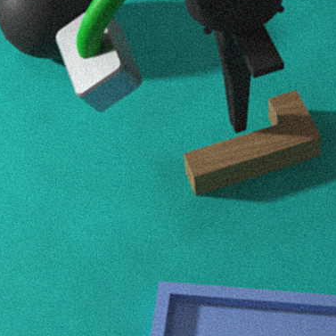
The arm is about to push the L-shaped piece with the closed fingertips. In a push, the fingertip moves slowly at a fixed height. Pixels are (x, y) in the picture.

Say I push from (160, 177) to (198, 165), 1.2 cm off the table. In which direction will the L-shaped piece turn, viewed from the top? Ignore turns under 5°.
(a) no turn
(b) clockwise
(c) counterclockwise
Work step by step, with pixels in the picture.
In the picture, it goes mostly right.
The center of mass is at (260, 146).
The push's line passes through the center of mass.
Pushing right, through the center of mass, slides it with almost no turn.
Answer: a
